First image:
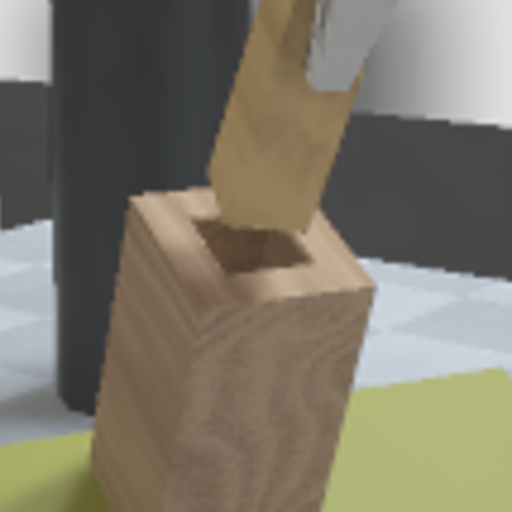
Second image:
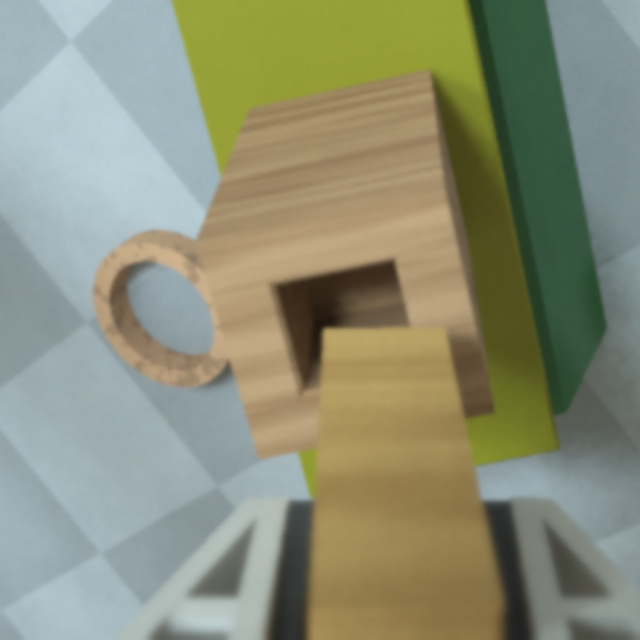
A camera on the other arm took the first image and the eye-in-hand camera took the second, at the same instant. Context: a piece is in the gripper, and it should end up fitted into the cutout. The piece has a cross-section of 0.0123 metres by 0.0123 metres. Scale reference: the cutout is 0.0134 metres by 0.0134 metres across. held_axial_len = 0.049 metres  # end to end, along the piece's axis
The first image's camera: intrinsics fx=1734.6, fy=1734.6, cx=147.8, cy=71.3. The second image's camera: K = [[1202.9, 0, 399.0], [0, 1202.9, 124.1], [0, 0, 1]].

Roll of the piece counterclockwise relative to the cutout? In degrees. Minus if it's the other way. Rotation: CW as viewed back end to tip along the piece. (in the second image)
-12
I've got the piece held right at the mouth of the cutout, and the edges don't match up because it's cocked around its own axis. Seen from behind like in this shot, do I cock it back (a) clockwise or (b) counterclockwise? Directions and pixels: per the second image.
b
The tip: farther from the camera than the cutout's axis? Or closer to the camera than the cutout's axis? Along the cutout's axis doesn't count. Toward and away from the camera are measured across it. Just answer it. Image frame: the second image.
farther
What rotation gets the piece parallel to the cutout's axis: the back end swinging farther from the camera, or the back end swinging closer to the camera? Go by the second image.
farther
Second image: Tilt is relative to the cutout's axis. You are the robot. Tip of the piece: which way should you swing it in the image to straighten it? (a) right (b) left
a
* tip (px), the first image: (256, 204)
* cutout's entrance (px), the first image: (251, 240)
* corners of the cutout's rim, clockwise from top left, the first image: (191, 218), (273, 209), (312, 262), (227, 272)
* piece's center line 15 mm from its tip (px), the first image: (284, 116)
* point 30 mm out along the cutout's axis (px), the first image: (287, 61)
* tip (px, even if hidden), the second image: (384, 382)
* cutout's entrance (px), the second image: (348, 329)
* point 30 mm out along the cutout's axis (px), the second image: (336, 486)
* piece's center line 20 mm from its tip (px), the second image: (391, 476)
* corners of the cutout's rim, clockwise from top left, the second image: (274, 287), (394, 262), (420, 370), (303, 394)
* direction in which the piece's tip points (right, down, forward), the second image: [-0.04, -0.20, 0.98]
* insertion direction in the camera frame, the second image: [-0.01, -0.29, 0.96]
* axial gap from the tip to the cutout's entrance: 8.9 mm
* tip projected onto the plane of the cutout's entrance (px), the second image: (384, 342)
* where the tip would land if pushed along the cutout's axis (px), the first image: (245, 256)
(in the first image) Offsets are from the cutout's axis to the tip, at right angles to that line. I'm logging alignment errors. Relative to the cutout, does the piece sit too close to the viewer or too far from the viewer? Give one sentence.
It sits too close to the viewer.
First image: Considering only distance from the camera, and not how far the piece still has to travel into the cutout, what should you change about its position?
Move it farther from the camera
